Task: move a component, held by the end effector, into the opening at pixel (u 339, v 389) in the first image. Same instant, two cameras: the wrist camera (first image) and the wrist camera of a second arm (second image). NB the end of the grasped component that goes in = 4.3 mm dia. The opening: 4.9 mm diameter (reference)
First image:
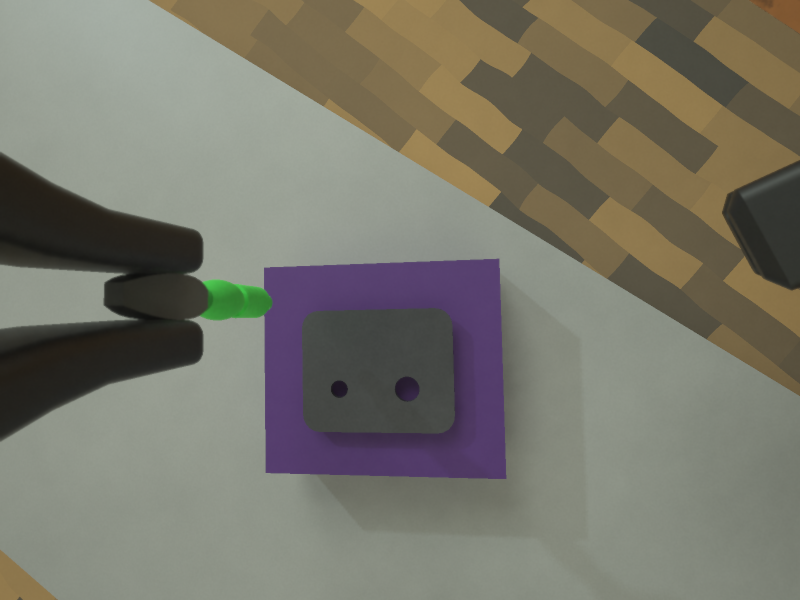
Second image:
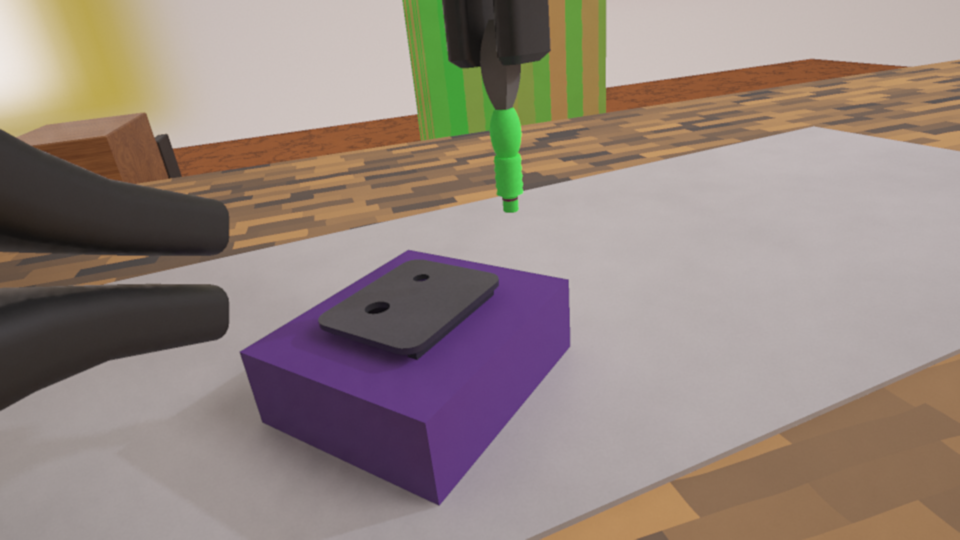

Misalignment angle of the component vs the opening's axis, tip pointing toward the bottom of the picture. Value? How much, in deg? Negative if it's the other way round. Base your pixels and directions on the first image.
0

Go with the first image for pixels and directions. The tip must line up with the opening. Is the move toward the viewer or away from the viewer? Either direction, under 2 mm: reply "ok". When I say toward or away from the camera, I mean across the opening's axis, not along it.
toward

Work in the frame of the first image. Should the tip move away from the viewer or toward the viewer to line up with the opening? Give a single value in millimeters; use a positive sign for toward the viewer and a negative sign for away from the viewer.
8.2

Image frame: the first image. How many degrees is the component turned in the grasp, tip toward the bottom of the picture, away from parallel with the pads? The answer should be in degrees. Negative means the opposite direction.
2
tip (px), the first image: (264, 302)
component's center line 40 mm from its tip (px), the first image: (154, 296)
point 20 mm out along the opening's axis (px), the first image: (316, 403)
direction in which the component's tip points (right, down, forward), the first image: [0.13, 0.04, 0.99]
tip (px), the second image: (511, 210)
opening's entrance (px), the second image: (421, 277)
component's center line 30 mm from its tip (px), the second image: (503, 97)
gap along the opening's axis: 19.0 mm
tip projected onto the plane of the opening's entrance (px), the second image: (515, 272)
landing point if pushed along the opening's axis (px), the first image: (293, 304)
